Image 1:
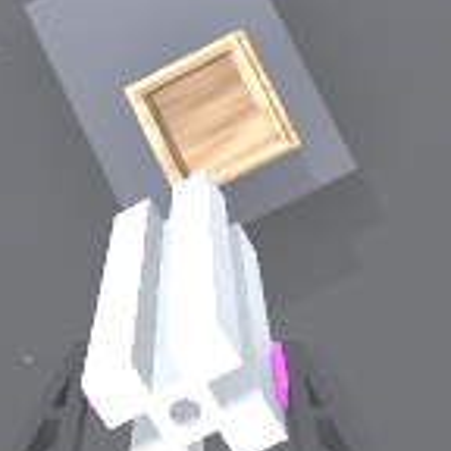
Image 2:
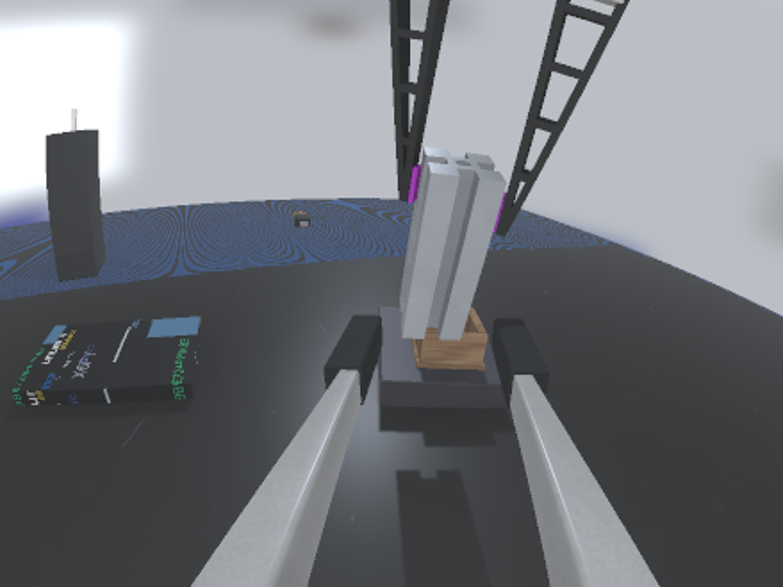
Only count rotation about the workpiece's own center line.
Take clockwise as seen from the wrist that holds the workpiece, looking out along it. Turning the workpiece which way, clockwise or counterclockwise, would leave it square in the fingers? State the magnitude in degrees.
29 deg clockwise
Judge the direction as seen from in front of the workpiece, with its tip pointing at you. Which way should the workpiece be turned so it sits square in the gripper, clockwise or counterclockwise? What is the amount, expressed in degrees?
29 deg counterclockwise
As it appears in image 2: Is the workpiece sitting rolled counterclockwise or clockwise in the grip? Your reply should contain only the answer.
counterclockwise
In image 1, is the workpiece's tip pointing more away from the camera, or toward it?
away
